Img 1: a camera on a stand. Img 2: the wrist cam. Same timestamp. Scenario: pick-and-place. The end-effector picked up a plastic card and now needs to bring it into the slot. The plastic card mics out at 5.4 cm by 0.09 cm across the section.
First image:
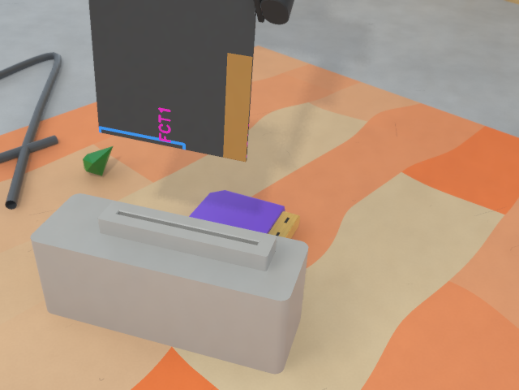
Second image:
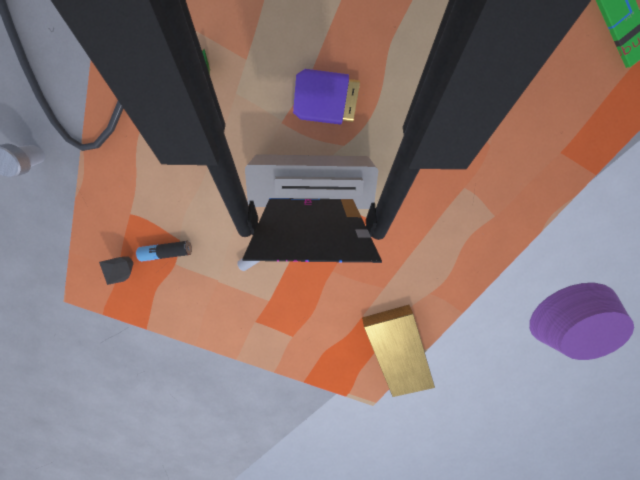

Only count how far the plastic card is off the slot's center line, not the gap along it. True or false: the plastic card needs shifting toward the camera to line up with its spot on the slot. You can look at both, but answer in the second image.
False
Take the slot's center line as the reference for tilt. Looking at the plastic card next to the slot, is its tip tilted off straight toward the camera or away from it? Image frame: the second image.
Its tip is tilted off away from the camera.
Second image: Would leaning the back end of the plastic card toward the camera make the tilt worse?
Yes
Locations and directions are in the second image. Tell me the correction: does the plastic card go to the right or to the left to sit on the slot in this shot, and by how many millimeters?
To the right, 5.3 millimeters
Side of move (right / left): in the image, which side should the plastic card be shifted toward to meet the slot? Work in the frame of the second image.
Right
